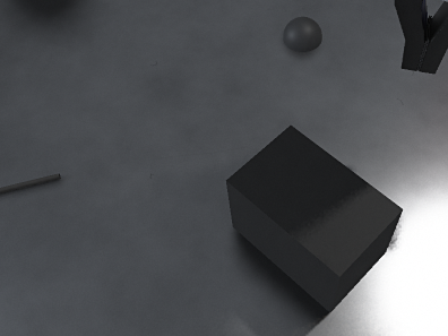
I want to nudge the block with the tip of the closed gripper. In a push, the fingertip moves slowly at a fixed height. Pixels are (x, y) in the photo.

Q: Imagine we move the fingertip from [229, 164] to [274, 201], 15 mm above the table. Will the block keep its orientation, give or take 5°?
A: Yes
